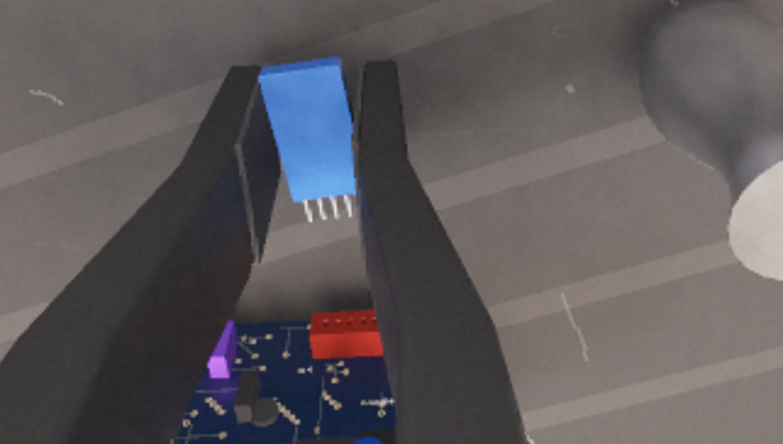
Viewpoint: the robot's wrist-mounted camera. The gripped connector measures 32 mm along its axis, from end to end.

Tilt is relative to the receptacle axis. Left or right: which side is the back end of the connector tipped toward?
Left
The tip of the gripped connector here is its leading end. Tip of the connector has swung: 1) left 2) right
2
